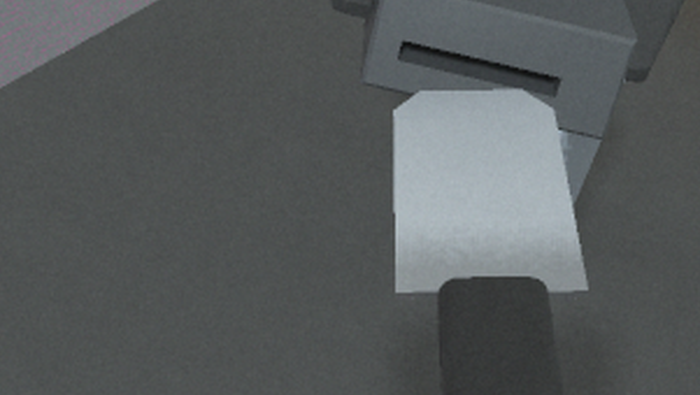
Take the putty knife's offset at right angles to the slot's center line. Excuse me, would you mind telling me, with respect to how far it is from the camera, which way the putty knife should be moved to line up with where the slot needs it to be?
Farther from the camera
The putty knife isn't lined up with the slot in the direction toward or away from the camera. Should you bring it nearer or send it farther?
Farther
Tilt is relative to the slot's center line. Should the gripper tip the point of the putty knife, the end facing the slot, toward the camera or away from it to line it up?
Away from it
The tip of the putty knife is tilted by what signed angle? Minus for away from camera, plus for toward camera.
+4.7°
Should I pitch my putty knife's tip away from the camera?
Yes.
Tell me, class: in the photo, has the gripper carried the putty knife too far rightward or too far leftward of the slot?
It has carried it too far leftward.
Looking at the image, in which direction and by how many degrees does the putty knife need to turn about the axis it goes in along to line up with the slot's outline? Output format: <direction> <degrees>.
clockwise 13.7
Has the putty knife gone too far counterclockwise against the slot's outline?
Yes
